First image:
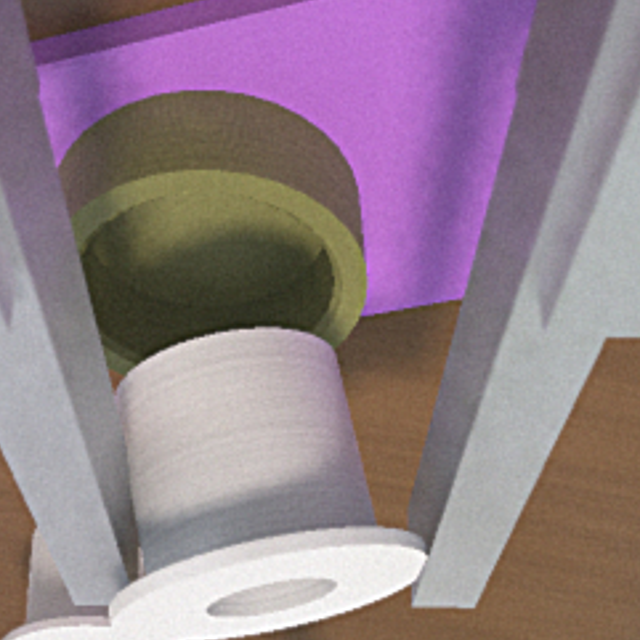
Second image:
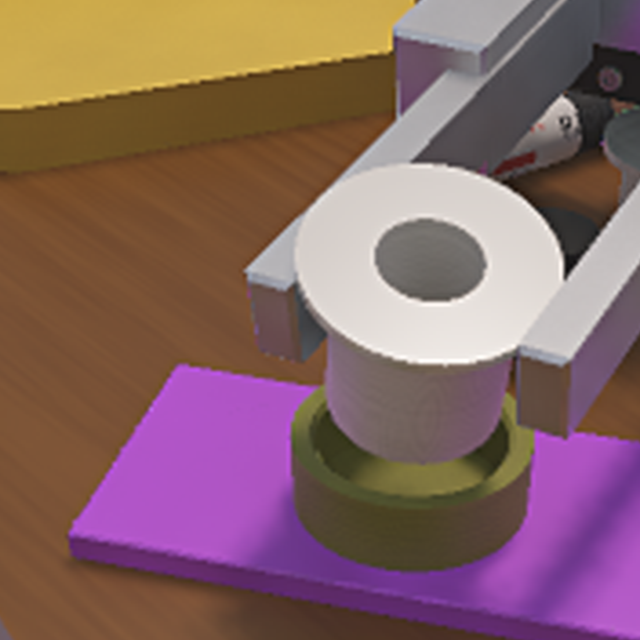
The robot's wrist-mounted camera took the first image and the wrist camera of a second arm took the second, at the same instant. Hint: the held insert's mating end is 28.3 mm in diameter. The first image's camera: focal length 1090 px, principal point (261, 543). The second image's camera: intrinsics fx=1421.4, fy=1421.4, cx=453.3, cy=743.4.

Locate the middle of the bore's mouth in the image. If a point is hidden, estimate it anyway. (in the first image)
(206, 295)
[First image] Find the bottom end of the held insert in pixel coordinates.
(226, 384)
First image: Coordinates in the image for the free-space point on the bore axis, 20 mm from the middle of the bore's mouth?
(207, 425)
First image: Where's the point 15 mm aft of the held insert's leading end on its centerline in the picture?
(249, 495)
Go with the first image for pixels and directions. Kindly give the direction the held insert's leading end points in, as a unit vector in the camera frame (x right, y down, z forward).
[-0.20, -0.94, 0.27]
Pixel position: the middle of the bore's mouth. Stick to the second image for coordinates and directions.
(412, 432)
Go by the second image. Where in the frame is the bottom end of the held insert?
(414, 392)
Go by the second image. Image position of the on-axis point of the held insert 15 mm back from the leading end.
(422, 326)
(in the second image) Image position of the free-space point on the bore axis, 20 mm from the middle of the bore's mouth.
(416, 325)
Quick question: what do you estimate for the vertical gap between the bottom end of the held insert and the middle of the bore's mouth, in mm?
10.9
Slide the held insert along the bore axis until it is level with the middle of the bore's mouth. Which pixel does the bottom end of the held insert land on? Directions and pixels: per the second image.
(413, 449)
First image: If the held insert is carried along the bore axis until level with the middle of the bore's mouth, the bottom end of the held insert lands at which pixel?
(225, 317)
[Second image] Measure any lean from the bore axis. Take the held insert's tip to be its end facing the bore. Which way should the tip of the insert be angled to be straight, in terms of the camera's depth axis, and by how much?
Toward the camera, 16°
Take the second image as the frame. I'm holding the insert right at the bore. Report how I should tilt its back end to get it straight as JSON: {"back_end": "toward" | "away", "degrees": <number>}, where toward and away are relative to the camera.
{"back_end": "away", "degrees": 16}
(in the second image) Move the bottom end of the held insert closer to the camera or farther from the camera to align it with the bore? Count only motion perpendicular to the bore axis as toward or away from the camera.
farther
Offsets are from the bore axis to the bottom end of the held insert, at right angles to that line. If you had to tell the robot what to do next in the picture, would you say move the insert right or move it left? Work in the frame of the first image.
I'd say move it left.
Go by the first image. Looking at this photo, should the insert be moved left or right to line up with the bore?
It should be moved left.
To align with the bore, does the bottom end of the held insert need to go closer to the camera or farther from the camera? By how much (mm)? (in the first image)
4.2 mm closer
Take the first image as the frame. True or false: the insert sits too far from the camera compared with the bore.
True
